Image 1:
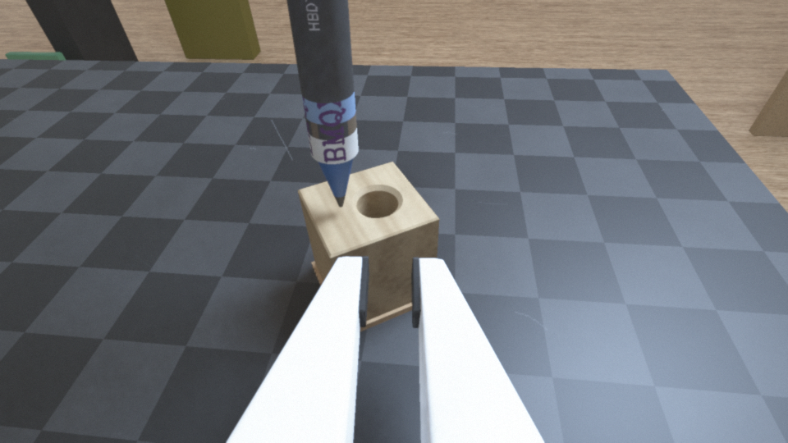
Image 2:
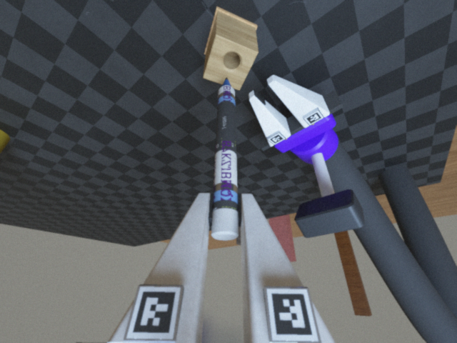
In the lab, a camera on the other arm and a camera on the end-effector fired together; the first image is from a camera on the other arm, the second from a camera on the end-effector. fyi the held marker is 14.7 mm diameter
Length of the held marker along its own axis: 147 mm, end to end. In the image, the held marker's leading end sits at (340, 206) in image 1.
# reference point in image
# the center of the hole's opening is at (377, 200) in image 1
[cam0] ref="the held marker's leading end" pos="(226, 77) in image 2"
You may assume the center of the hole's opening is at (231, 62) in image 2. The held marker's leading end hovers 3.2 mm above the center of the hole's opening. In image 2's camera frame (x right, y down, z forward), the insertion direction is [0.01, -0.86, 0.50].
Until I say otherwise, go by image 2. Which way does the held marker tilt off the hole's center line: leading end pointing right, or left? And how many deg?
0.3 degrees left

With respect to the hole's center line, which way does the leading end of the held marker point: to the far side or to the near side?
Far side

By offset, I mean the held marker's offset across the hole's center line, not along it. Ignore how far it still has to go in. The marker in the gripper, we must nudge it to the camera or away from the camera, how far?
To the camera, 12.9 mm.

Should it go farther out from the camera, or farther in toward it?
Farther in toward the camera, 12.9 mm.

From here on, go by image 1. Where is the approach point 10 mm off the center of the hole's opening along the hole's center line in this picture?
(375, 178)

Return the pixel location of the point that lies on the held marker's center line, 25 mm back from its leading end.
(333, 143)

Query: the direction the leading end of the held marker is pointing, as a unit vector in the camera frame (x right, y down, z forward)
[0.00, 0.74, 0.67]

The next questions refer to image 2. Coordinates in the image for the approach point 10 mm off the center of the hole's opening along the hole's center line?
(231, 68)

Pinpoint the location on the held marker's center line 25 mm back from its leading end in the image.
(226, 94)

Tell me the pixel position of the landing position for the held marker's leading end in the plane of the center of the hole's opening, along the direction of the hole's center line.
(226, 75)

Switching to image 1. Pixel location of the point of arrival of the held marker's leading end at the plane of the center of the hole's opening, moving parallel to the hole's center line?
(342, 212)
